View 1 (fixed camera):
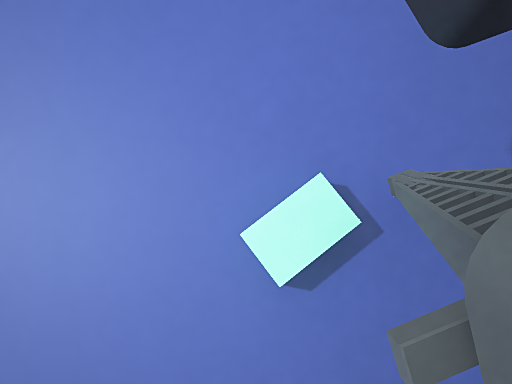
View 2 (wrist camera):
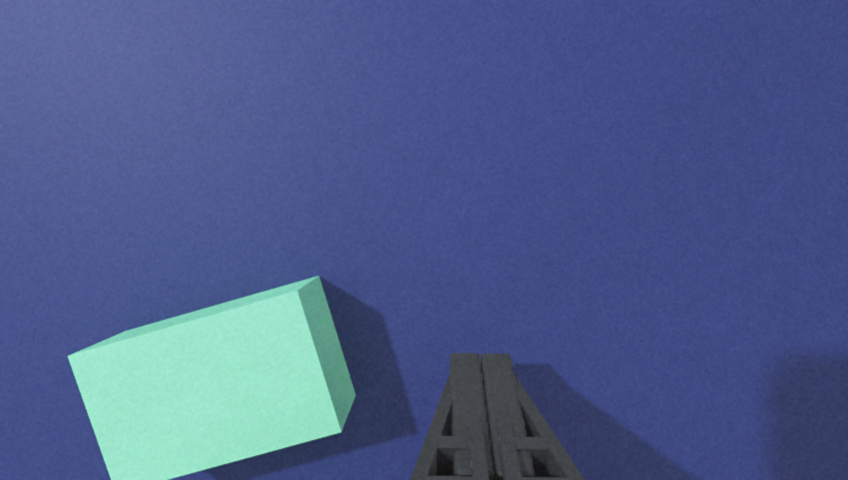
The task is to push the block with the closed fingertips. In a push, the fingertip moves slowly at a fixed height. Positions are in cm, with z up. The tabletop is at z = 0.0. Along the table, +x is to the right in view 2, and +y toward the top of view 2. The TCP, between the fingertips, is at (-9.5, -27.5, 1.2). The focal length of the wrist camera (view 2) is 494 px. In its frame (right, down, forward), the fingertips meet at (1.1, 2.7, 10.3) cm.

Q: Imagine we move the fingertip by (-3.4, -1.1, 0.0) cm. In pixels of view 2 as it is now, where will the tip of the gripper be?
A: (315, 422)

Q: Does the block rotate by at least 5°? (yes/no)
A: yes

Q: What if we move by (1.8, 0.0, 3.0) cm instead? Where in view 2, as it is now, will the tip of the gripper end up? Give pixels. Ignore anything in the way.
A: (620, 442)
